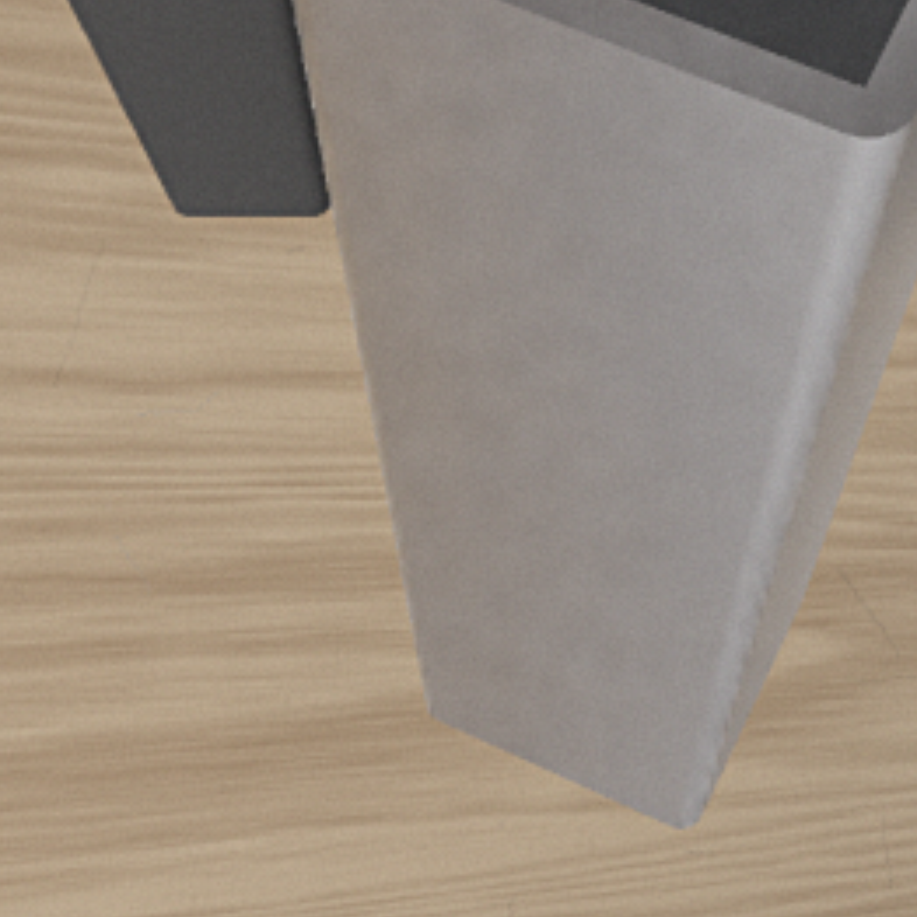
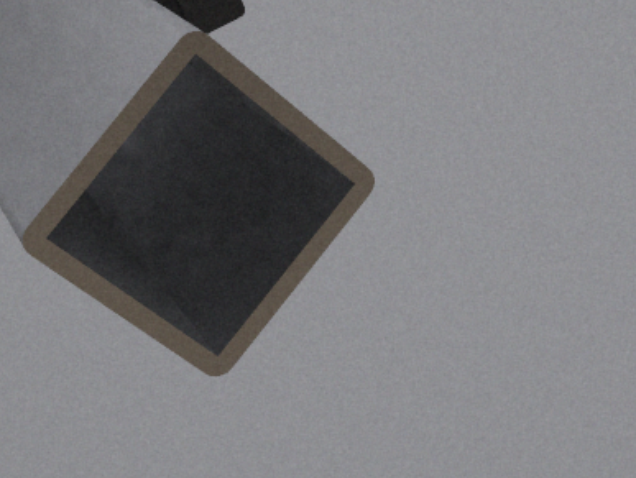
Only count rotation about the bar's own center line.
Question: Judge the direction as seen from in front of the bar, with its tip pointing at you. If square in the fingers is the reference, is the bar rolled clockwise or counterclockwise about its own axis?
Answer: counterclockwise
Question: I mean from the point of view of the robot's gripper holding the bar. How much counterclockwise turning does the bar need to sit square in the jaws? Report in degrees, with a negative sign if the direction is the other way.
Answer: +25
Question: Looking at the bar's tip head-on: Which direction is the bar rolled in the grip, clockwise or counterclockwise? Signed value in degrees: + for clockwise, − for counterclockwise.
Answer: -25
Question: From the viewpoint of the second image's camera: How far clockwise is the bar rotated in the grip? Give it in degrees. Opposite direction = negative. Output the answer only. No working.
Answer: -25
